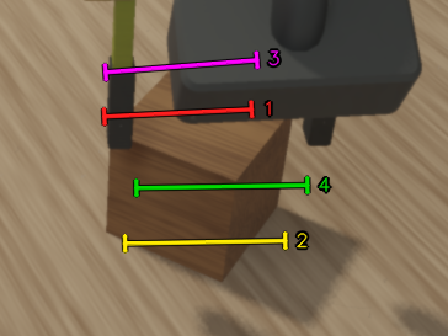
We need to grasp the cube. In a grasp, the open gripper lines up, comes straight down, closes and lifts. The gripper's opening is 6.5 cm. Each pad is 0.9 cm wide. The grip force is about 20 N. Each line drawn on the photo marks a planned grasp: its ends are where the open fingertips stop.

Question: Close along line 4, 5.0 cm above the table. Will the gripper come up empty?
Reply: Yes.
